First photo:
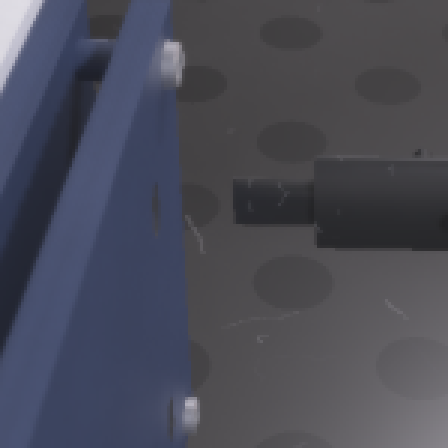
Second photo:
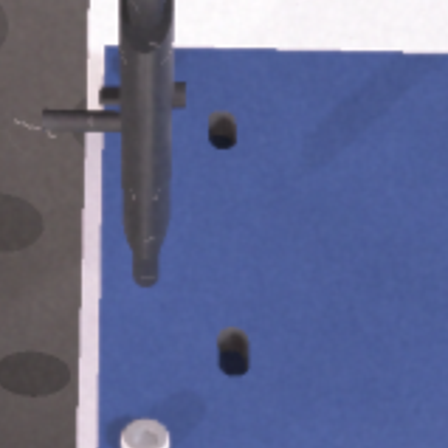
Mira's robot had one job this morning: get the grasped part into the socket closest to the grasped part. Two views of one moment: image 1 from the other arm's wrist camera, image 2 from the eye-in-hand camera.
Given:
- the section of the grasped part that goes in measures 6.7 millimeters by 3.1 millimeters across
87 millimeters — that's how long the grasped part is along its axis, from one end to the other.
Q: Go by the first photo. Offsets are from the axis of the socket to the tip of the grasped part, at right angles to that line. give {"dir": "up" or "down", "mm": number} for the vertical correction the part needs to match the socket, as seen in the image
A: {"dir": "down", "mm": 1.8}

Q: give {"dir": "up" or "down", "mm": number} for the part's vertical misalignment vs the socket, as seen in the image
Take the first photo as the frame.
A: {"dir": "up", "mm": 1.8}

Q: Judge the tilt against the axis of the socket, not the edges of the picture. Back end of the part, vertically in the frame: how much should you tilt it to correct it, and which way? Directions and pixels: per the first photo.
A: 3°, down

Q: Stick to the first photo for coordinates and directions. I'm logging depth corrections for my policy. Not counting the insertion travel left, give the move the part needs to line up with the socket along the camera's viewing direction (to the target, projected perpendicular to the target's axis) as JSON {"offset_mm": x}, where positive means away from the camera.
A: {"offset_mm": -12.3}

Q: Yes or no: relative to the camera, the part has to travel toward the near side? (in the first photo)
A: Yes

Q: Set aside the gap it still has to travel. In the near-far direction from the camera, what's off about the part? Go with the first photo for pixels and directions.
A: It's too far from the camera.
